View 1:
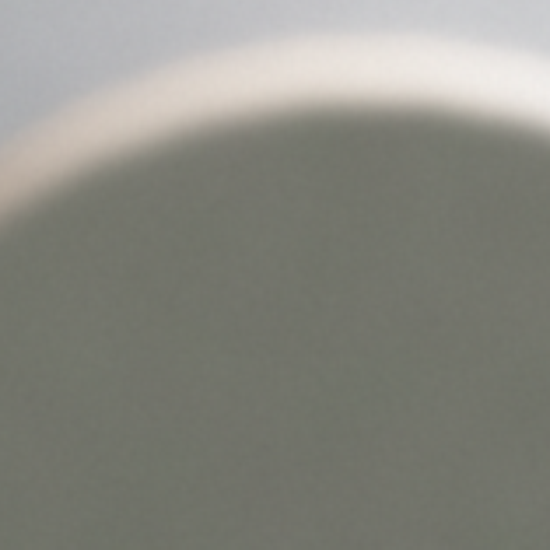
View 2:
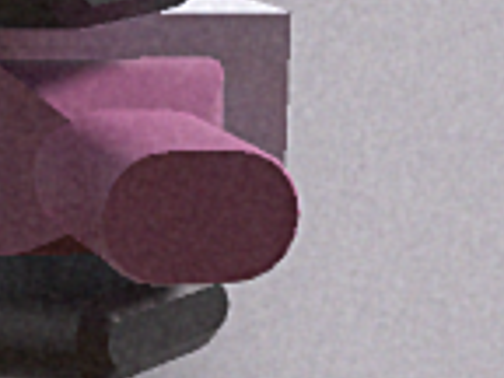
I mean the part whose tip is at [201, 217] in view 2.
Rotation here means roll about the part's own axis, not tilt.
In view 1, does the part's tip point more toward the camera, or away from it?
Away
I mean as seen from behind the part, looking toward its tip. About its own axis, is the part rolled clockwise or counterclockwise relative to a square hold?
Counterclockwise
